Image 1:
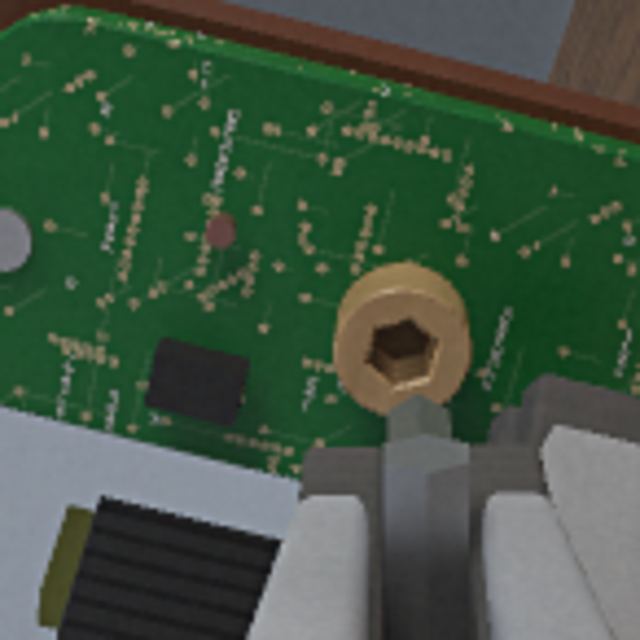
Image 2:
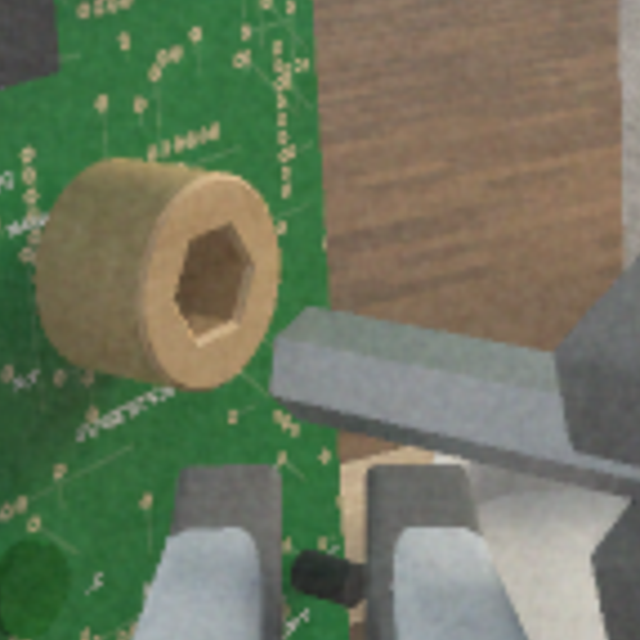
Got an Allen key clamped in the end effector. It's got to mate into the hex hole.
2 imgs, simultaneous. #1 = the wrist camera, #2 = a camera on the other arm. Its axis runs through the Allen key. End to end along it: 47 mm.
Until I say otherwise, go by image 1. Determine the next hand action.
Turn the Allen key 14.8° clockwise, as seen from its rear end. Shift the Allen key 1 mm to the left and 4 mm toward the viewer. Then slide it straight in.
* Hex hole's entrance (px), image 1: [402, 354]
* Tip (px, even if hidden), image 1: [418, 424]
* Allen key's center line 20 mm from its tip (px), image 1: [421, 505]
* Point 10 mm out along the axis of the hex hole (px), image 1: [403, 386]
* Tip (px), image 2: [297, 361]
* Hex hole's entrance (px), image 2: [215, 284]
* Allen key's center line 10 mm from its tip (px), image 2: [425, 389]
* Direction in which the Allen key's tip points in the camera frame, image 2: [-0.80, -0.11, 0.60]
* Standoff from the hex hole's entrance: 10 mm
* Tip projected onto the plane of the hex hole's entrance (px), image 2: [182, 336]
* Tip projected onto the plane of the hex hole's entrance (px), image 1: [416, 391]
